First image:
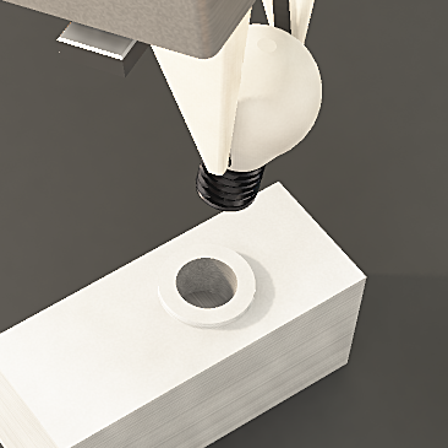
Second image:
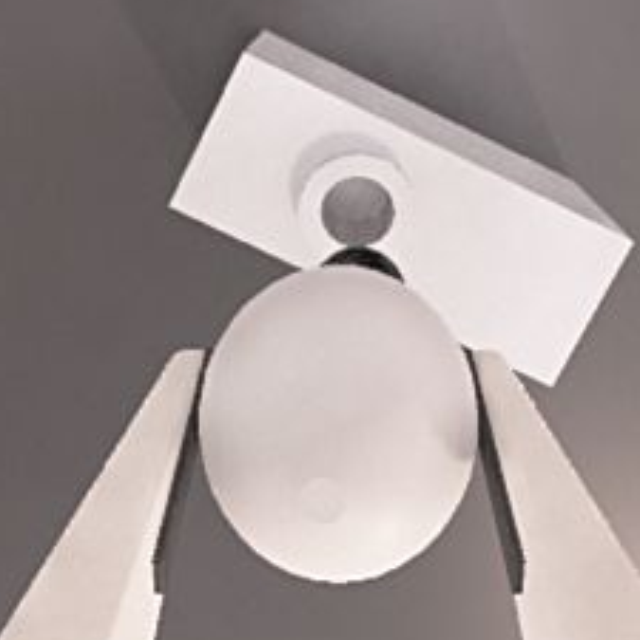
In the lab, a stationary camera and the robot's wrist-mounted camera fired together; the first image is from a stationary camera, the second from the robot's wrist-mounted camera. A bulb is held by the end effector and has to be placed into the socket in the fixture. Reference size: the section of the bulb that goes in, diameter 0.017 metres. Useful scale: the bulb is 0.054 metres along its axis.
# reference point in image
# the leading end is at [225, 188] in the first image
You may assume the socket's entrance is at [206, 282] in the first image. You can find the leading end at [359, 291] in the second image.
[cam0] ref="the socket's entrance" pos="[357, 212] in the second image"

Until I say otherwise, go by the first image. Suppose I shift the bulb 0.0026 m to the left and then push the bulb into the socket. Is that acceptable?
No. Tilt the bulb's tail end 7° to the left and 3° toward the viewer, pivoting on its leading end. Then make that move, and push it straight in.
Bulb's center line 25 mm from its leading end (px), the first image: [243, 125]
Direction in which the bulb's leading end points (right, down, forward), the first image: [-0.08, 0.60, 0.80]
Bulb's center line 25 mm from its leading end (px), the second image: [347, 360]
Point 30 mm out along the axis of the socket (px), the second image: [361, 268]
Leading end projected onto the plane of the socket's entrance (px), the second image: [353, 202]
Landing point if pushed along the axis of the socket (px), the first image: [215, 284]
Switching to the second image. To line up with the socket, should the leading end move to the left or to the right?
Right
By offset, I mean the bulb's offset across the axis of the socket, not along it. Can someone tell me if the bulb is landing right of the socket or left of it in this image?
It's landing left of it.
